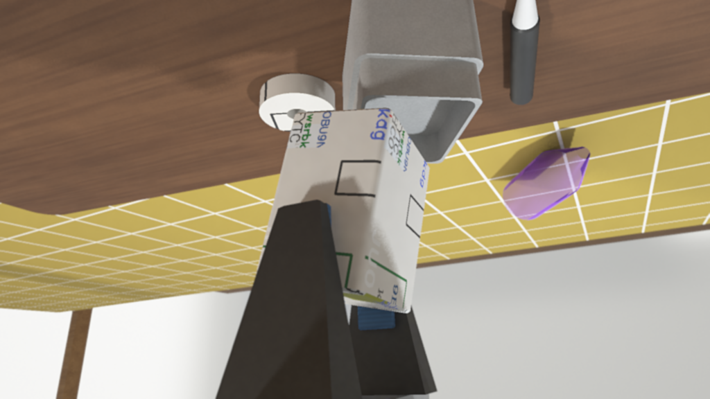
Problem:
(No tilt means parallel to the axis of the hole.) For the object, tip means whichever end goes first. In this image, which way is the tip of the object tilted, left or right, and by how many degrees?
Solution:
Right, 12 degrees
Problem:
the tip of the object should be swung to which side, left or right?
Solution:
left
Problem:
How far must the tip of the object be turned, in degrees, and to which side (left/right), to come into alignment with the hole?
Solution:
12 degrees, left
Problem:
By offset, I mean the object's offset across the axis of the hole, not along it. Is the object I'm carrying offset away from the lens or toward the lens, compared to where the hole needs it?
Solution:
It's offset toward the lens.
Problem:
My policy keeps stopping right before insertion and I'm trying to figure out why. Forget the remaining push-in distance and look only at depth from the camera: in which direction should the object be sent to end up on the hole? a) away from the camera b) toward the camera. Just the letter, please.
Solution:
a
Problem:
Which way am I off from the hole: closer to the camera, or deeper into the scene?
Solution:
Closer to the camera.
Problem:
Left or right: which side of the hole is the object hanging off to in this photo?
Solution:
left
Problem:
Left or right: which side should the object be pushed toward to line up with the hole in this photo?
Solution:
right
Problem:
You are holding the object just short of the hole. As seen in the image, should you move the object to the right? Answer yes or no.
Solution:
Yes
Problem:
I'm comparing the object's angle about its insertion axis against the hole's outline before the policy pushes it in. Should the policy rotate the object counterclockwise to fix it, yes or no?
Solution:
No.
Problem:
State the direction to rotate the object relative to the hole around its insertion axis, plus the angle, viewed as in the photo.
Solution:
clockwise, 30°
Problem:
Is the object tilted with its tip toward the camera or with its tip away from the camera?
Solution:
It's tilted 2° with its tip toward the camera.
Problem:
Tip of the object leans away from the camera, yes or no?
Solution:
No
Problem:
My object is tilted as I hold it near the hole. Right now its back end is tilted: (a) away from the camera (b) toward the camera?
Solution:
a
